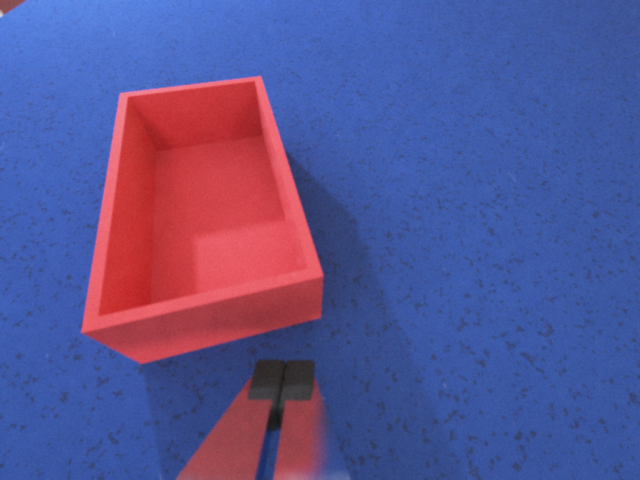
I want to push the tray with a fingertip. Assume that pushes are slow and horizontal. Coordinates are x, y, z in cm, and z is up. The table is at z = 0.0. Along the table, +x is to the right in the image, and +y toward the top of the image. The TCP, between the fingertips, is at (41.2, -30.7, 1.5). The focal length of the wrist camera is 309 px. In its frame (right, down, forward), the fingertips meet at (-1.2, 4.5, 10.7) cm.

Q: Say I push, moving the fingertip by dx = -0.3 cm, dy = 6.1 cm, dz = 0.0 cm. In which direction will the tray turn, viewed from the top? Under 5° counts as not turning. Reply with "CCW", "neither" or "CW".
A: CCW
